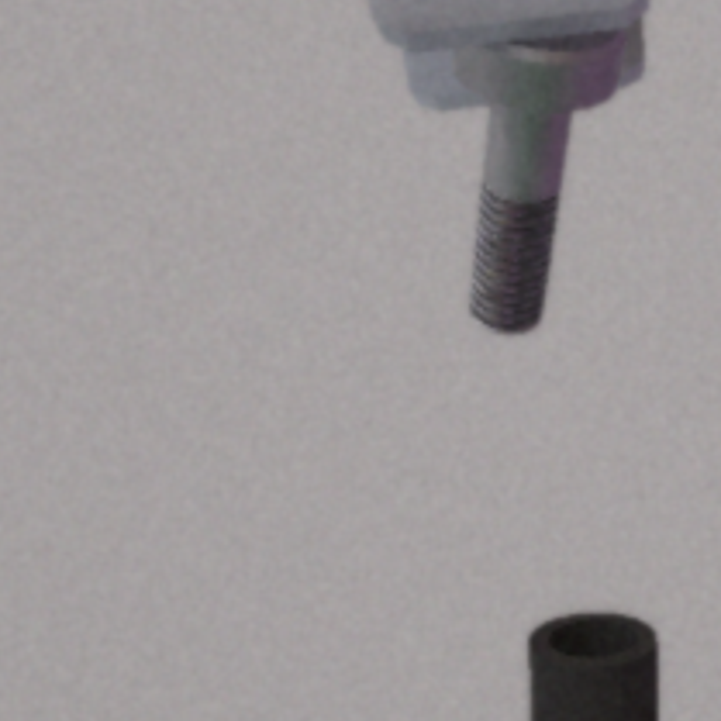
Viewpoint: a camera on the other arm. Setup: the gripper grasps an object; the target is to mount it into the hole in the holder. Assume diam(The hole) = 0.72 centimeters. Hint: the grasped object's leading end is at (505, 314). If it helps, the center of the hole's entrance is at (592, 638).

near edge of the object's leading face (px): (502, 336)
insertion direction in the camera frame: [0.02, 0.99, 0.14]
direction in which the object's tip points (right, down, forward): [-0.15, 0.82, 0.56]
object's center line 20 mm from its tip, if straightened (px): (497, 52)
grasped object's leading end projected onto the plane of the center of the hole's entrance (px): (515, 646)
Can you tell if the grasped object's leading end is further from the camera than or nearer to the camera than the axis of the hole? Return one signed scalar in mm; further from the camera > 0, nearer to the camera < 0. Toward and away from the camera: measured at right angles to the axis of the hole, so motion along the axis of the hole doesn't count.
-0.9
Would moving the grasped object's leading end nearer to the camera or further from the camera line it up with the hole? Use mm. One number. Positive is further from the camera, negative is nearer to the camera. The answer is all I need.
0.9
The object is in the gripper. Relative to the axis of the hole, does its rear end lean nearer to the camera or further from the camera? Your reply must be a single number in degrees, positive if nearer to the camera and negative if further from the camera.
27.2
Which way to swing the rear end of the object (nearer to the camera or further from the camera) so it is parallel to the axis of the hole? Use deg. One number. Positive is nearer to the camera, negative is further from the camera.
-27.2
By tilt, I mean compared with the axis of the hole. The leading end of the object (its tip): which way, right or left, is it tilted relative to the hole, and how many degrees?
Left, 8.1°
